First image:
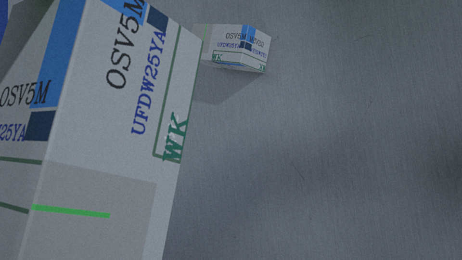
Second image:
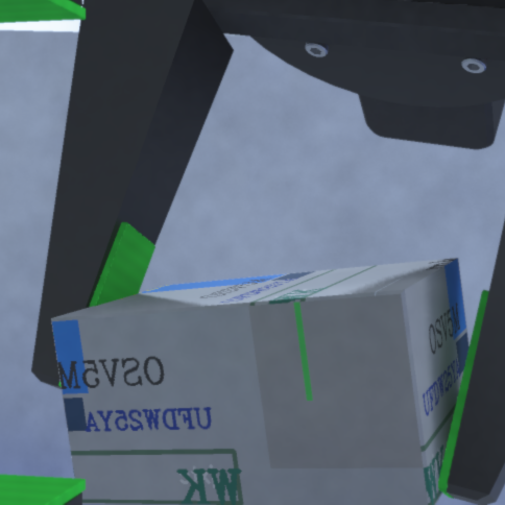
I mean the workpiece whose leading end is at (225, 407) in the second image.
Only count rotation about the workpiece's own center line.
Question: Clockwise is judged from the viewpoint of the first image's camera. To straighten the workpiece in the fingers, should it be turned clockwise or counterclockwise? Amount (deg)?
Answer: Counterclockwise, 15 degrees

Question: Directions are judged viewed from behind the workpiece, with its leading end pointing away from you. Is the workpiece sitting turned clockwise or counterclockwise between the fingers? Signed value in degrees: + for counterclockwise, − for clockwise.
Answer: -15

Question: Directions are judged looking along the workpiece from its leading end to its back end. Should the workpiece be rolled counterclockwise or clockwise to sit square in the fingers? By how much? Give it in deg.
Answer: Clockwise, 15 degrees
